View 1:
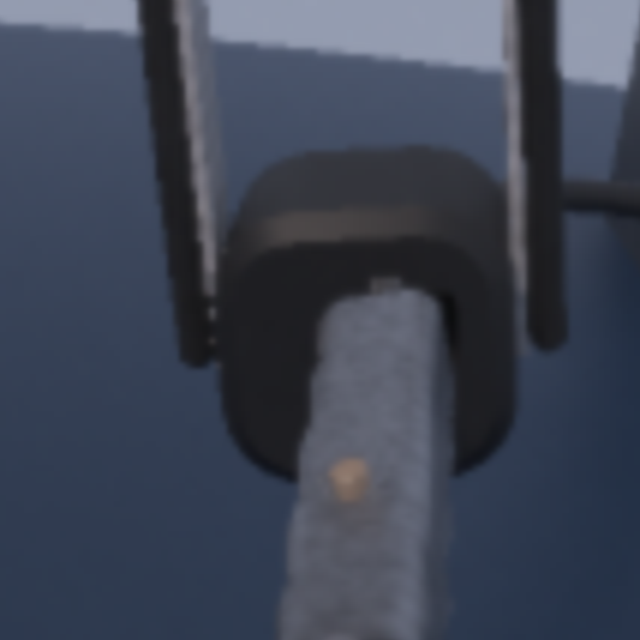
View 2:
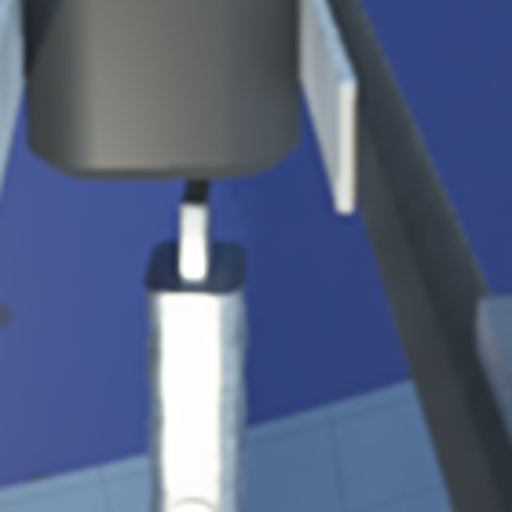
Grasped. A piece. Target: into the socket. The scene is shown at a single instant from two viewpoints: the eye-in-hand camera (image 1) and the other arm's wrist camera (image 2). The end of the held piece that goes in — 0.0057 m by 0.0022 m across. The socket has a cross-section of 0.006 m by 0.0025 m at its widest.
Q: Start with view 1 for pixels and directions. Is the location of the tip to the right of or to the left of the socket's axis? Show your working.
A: Tip at (392, 310), socket at (440, 330)
Gap along the axis ≈ 2.9 mm
Pushed straight in, it lands at (394, 297)
Its miss has a component of 49.1 px to the left
Scale that way ≈ 13.17 px/mm
Offset = 49.1 / 13.17 = 3.7 mm
Answer: left
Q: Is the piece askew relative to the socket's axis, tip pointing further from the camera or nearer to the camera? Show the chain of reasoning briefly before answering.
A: Tip at (392, 310)
30 mm back along its center line: (373, 533)
If it were straight, that would be at (373, 488)
The difference has a component of 46.7 px further from the camera
At about 14.99 px/mm, that's 46.7 / 14.99 = 3.1 mm
Its back end leans asin(3.1 / 30) = 6° that way, so its tip points nearer to the camera
Answer: nearer
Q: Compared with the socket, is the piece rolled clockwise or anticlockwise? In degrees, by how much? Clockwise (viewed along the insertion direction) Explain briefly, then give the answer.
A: Across its tip, its midline runs from (377, 313) to (407, 308)
Matched to the socket, that would run from (377, 311) to (407, 310)
So it's rolled about 7° anticlockwise
Answer: anticlockwise, 7°
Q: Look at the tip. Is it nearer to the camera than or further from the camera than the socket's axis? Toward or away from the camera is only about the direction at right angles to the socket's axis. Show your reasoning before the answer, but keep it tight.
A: View 1: tip at (392, 310), socket at (440, 330)
View 2: tip at (195, 191), socket at (233, 147)
Let g be the gap along the axis, d the offset away from view 1's camera, and s the offset to the right in view 1
s ≈ -3.7 mm
In view 1 it looks -1.3 mm out along the axis: 0.36 g + 0.93 d + 0.03 s = -1.3
In view 2 it looks 3.7 mm out along the axis: 0.94 g - 0.33 d - 0.06 s = 3.7
Solving: g = 2.9 mm, d = -2.4 mm
Answer: nearer
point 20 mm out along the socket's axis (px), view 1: (436, 439)
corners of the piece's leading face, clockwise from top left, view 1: (370, 278), (400, 273), (414, 342), (385, 346)
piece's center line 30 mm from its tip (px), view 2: (197, 467)
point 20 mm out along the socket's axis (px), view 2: (235, 351)
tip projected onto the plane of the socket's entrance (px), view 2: (195, 159)
